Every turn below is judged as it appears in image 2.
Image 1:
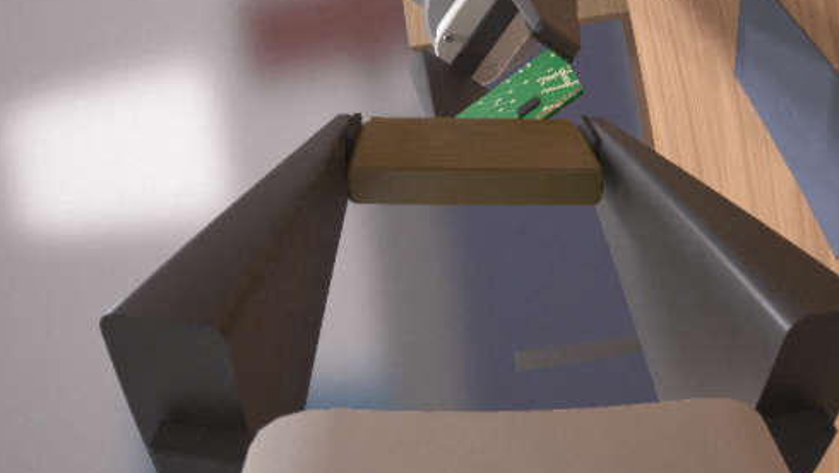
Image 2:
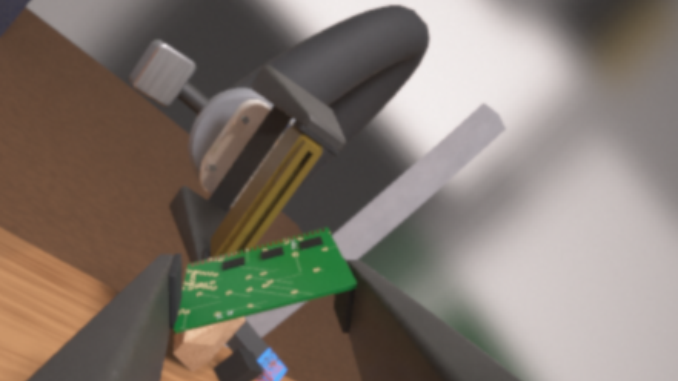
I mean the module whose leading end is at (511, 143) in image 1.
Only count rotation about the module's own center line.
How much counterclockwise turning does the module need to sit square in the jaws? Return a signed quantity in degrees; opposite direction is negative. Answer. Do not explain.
-17
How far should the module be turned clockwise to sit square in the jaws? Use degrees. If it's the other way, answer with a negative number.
17
